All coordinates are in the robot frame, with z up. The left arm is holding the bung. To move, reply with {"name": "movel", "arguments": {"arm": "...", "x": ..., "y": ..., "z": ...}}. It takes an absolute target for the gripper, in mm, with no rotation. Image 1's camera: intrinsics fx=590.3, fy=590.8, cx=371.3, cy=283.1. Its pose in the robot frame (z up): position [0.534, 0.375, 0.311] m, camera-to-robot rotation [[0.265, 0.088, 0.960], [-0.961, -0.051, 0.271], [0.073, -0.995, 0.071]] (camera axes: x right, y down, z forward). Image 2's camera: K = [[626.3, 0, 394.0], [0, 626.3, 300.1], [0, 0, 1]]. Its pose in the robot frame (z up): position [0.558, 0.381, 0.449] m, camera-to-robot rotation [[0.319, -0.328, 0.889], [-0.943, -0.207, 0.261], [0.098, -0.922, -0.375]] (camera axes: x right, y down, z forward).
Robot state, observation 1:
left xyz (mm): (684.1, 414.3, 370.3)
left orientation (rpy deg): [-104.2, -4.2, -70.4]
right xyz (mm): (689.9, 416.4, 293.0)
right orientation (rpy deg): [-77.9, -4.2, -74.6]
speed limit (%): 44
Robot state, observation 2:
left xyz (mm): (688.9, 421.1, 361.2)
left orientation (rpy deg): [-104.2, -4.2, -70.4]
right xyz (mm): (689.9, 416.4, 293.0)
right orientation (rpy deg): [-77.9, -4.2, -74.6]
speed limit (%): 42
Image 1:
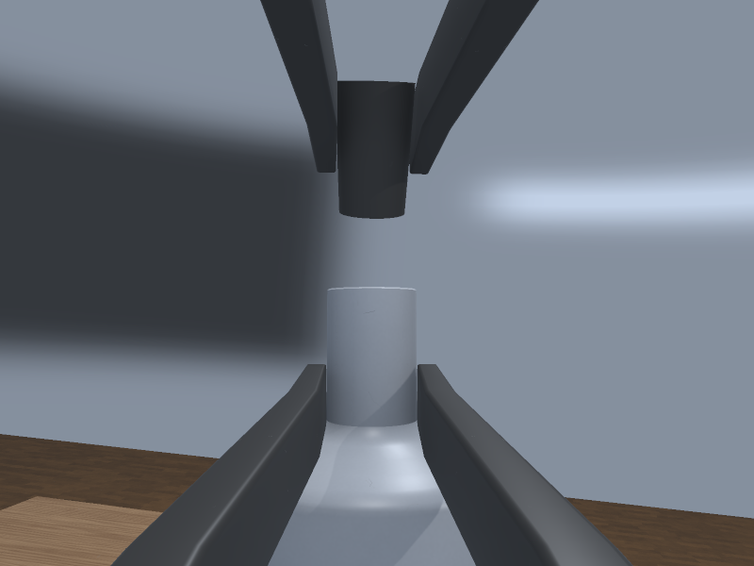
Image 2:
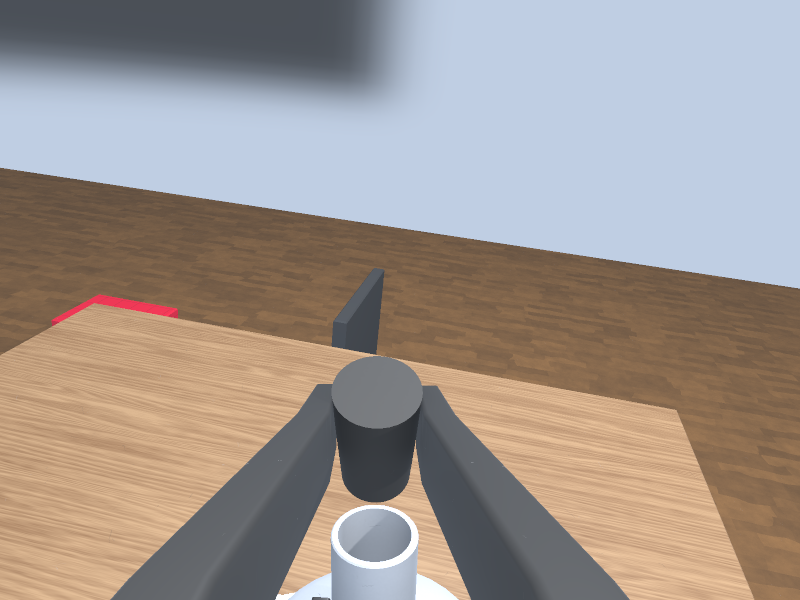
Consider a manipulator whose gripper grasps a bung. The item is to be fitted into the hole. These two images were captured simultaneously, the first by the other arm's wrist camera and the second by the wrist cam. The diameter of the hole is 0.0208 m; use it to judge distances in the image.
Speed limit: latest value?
42%
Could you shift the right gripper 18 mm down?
{"name": "movel", "arguments": {"arm": "right", "x": 689.9, "y": 416.4, "z": 275.0}}
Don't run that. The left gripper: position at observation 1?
(684.1, 414.3, 370.3)
